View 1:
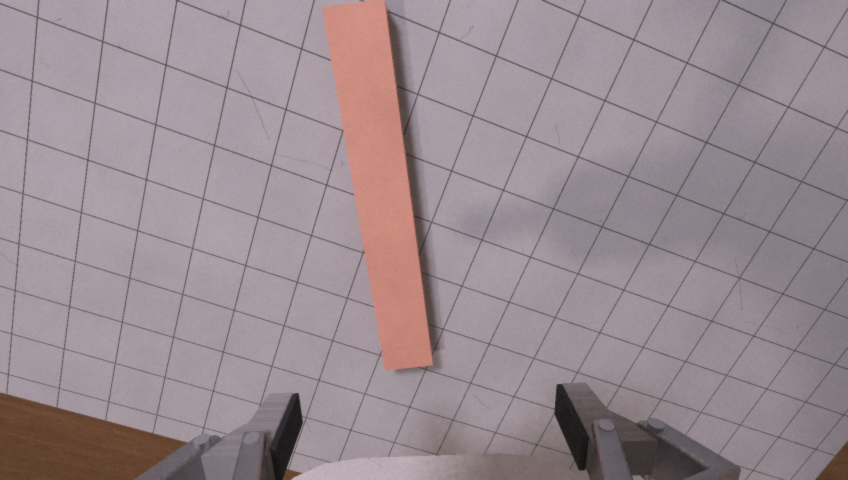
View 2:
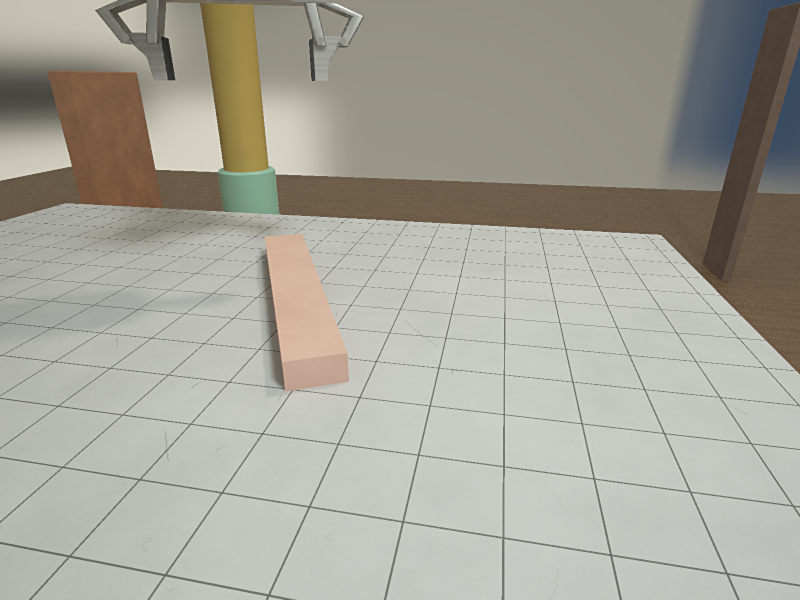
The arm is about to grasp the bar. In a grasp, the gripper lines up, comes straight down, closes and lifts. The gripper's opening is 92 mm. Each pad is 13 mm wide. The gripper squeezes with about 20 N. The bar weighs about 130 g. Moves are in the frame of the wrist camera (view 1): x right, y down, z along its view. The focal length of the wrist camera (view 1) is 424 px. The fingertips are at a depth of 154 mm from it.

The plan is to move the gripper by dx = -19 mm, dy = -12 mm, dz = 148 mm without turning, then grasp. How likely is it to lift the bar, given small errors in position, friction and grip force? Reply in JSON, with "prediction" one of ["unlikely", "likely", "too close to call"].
{"prediction": "likely"}
